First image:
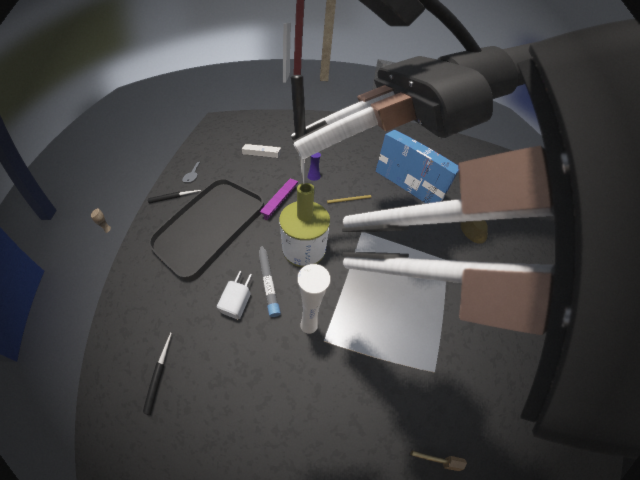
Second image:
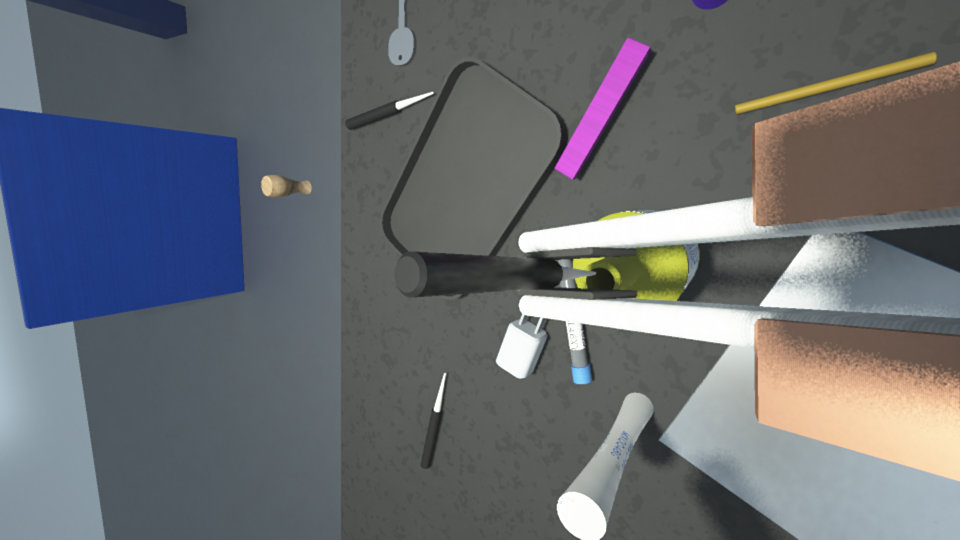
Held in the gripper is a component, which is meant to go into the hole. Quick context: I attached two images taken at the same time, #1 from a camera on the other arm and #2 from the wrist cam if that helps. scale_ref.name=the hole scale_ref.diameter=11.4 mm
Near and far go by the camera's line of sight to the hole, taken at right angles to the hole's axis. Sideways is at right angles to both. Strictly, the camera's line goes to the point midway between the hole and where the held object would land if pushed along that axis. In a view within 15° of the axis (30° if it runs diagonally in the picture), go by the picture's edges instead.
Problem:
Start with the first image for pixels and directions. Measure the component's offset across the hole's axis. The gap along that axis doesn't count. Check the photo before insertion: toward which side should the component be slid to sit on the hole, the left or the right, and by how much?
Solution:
The right, 1.8 mm
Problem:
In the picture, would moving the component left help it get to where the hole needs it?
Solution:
No
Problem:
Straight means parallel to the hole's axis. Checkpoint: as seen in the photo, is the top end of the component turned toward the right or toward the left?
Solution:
left
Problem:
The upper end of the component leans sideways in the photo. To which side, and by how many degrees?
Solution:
Left, 5°
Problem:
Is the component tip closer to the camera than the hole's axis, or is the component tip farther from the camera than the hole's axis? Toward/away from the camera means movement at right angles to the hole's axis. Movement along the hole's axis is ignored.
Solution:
farther
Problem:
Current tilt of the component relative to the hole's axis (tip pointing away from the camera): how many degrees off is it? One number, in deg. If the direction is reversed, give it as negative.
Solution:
-8
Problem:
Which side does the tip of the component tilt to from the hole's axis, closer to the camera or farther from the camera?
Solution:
closer
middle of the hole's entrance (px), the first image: [305, 188]
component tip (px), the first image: [304, 183]
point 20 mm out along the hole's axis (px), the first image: [306, 170]
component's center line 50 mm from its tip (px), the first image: [300, 132]
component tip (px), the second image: [594, 273]
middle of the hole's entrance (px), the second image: [600, 281]
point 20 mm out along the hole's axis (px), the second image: [583, 291]
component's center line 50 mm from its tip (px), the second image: [529, 273]
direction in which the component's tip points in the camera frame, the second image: [0.60, 0.00, 0.80]
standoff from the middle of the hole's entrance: 2.4 mm
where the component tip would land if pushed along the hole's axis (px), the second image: [596, 272]
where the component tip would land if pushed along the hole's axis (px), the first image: [303, 185]
